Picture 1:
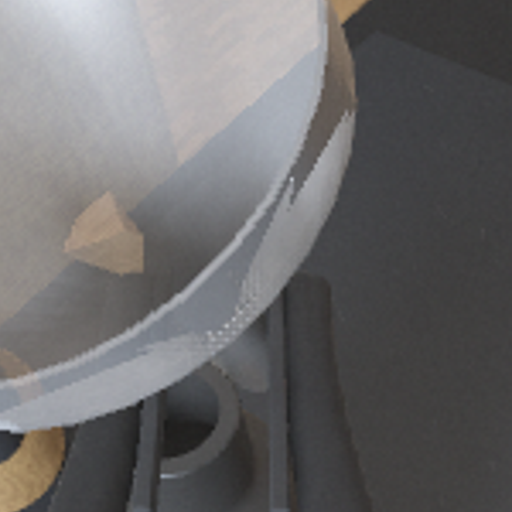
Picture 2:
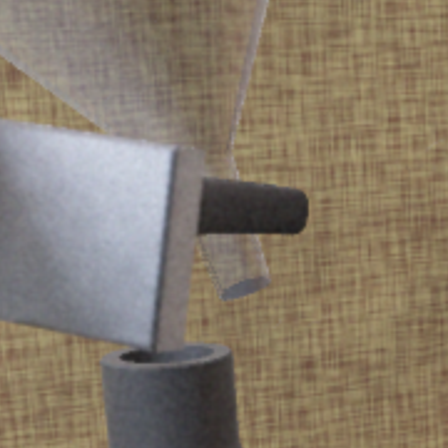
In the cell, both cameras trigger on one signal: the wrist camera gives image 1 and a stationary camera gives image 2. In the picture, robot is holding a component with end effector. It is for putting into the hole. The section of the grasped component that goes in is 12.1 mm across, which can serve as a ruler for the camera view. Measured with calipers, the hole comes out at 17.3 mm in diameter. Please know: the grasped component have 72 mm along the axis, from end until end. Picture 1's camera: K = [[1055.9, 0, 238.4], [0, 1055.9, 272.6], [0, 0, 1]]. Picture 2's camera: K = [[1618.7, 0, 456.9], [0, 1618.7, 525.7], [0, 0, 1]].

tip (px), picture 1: (259, 362)
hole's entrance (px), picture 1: (169, 413)
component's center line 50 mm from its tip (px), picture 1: (118, 203)
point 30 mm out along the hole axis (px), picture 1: (128, 302)
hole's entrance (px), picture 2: (166, 354)
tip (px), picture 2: (245, 289)
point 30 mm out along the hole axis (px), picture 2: (152, 186)
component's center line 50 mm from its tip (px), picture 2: (140, 6)
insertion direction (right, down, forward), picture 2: [0.03, 0.96, 0.29]
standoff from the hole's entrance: 12.0 mm
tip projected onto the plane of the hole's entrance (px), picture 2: (250, 357)
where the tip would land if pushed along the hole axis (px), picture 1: (269, 404)

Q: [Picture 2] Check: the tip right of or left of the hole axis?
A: right

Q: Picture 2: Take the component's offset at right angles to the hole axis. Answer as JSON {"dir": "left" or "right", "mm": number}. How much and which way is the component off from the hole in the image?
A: {"dir": "right", "mm": 14.9}

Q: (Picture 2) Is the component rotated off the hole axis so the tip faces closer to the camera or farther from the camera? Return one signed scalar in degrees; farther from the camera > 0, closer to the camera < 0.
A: 4

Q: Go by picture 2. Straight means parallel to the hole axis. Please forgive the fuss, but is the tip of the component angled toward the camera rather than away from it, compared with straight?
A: No

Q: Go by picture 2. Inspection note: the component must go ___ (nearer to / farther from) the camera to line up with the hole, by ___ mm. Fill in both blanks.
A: Farther from, 8.1 mm

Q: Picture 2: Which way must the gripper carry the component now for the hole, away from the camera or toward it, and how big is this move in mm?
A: Away from the camera, 8.1 mm.

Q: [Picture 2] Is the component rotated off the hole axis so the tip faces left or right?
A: right
